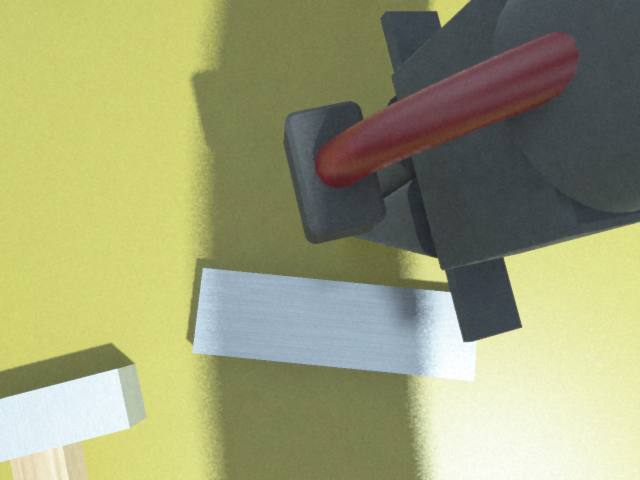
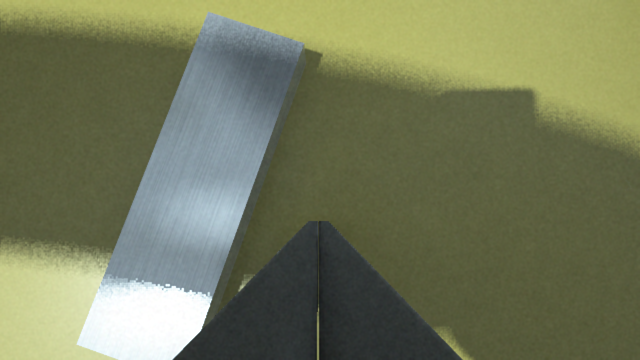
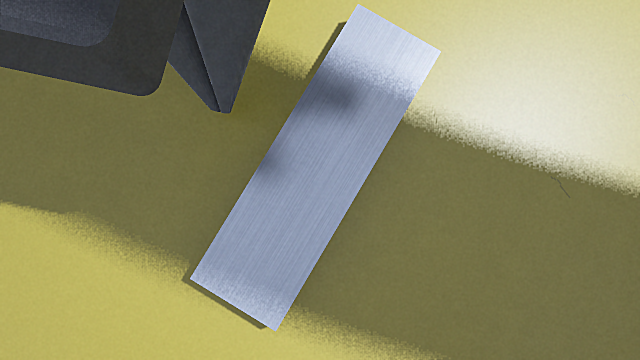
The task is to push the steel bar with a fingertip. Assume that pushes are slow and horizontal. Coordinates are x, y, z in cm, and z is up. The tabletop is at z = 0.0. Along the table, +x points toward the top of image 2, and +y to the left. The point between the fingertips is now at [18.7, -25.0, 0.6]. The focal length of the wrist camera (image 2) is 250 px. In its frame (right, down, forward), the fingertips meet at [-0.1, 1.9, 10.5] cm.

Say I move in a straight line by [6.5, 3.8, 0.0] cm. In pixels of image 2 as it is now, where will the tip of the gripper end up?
[231, 75]

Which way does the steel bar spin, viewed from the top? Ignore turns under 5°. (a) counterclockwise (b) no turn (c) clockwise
a

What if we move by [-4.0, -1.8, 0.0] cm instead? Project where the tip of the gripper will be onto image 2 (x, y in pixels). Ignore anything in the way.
[363, 325]
